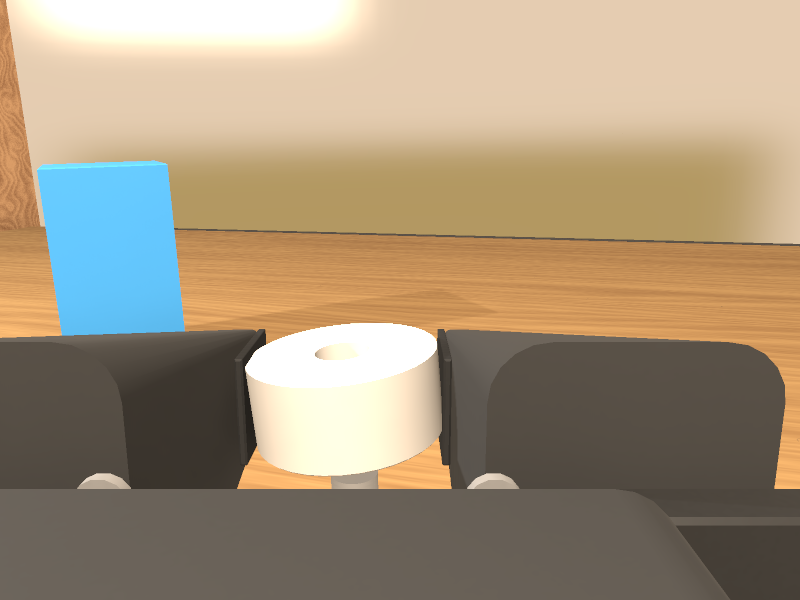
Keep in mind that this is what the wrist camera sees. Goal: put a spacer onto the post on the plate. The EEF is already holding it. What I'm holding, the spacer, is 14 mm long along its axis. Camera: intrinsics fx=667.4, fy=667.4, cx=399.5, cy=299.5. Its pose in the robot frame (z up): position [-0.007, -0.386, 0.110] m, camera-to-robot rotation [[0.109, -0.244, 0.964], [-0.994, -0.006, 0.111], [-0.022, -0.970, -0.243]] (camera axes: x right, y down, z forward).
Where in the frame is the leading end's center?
[351, 430]
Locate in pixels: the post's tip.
[354, 472]
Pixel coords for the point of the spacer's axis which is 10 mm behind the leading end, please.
[344, 374]
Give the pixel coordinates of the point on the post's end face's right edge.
[377, 470]
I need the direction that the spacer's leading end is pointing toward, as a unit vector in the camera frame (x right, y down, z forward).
[0.09, 0.96, 0.25]
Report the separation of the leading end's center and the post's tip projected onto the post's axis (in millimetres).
8.0
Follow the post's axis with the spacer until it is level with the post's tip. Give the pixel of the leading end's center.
[352, 473]
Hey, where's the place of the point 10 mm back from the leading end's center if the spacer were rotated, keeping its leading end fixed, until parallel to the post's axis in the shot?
[348, 374]
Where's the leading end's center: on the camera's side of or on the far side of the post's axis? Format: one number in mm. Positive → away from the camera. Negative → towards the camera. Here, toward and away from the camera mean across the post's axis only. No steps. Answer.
-0.3
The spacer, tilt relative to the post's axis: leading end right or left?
right
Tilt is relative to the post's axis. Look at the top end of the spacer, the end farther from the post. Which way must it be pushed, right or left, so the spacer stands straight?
Right
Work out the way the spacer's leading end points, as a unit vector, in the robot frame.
[0.02, -0.07, -1.00]
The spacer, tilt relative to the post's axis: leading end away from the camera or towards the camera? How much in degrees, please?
0.1° away
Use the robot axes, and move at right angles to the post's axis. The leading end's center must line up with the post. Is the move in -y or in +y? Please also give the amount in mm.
0.2 mm -y
